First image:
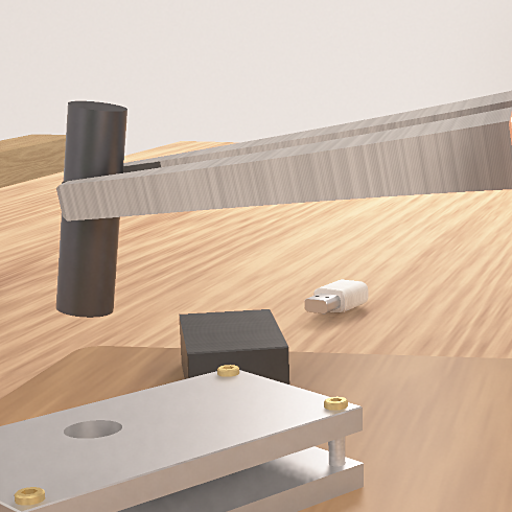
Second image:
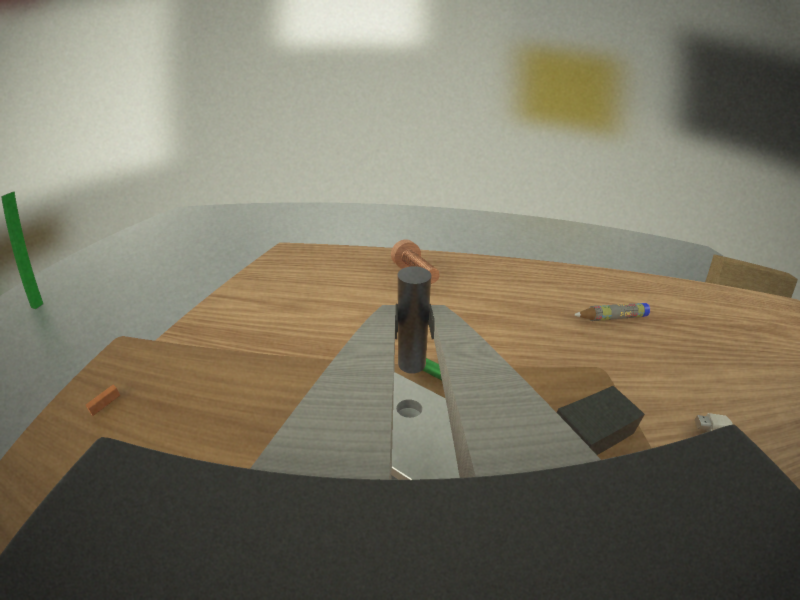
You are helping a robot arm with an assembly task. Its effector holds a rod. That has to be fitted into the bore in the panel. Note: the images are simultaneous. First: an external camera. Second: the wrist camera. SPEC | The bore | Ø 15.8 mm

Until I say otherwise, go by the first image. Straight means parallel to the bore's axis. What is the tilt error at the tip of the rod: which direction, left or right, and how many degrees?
Left, 7°
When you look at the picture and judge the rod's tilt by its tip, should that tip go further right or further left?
The tip should go further right.
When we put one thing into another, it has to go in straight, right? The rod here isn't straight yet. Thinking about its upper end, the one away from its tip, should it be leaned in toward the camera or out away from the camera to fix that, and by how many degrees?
Out away from the camera, 4 degrees.
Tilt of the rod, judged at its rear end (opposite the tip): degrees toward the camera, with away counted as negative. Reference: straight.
4°
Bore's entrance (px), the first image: (93, 429)
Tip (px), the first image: (84, 309)
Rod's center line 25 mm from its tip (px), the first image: (90, 219)
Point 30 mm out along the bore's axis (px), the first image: (85, 324)
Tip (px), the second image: (411, 363)
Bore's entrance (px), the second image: (409, 408)
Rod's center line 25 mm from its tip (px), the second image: (413, 327)
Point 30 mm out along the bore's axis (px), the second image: (411, 369)
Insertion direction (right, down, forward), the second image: [-0.02, 0.89, 0.46]
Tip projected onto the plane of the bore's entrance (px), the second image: (409, 408)
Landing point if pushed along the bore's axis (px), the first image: (93, 429)
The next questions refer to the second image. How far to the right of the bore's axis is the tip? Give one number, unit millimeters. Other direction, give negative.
0.0
